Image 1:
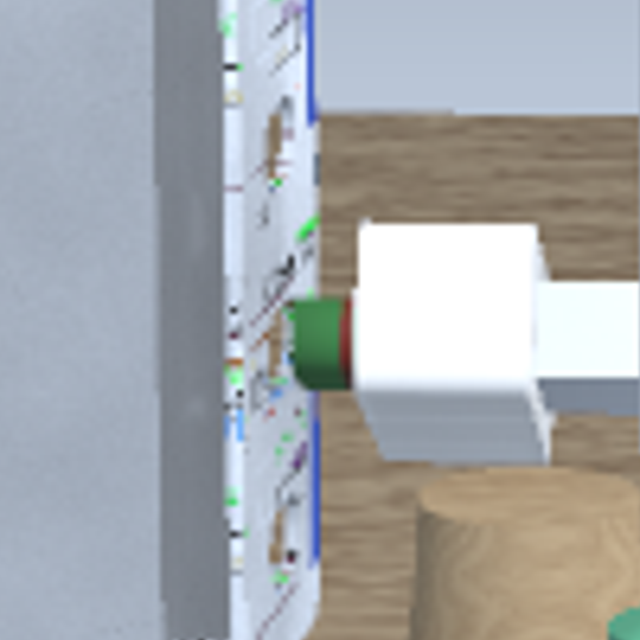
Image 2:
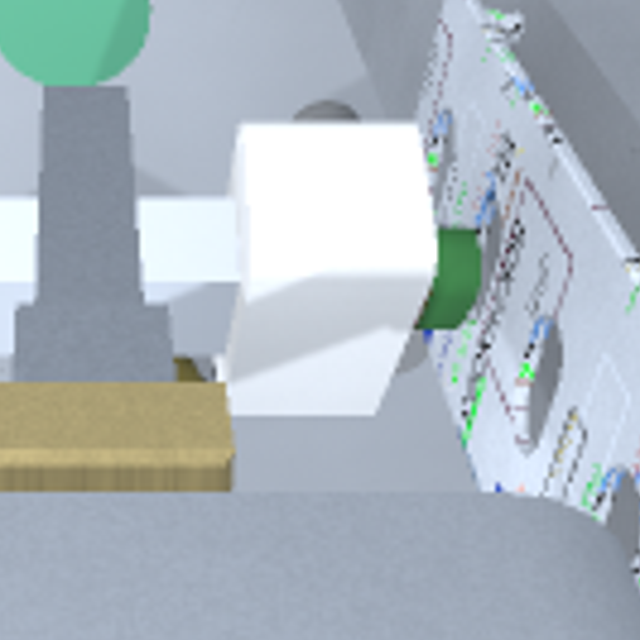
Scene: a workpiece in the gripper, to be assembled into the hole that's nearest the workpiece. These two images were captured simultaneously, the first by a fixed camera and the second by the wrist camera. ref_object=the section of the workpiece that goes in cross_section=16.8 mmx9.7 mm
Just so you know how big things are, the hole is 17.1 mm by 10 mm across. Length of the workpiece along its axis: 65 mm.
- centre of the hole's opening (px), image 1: (282, 344)
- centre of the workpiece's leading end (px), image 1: (297, 343)
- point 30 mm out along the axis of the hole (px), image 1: (526, 353)
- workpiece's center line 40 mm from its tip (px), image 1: (625, 348)
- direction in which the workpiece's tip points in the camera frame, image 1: [-1.00, -0.01, 0.09]
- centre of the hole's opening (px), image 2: (481, 262)
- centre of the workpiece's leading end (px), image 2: (465, 278)
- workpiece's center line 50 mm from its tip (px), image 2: (69, 278)
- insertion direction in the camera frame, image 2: [1.00, 0.08, 0.05]
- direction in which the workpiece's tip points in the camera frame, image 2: [1.00, 0.00, 0.00]
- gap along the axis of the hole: 1 mm
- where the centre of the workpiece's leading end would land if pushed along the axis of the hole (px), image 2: (474, 279)
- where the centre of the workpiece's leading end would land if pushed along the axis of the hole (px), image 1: (287, 343)
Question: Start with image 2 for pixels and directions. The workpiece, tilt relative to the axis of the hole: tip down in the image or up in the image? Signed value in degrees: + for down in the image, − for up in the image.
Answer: -5
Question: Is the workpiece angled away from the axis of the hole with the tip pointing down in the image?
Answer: no
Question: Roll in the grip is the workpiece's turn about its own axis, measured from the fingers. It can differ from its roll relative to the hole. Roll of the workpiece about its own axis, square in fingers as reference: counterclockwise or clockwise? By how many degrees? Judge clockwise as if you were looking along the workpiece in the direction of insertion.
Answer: clockwise, 27 degrees
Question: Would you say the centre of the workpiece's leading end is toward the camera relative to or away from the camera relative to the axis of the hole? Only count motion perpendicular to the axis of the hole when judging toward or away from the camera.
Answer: away
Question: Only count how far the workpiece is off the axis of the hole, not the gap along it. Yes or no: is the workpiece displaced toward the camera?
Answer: No
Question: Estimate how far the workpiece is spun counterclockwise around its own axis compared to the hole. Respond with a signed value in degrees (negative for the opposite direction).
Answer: -27
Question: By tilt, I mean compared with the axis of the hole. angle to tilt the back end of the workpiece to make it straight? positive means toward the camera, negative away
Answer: +3°
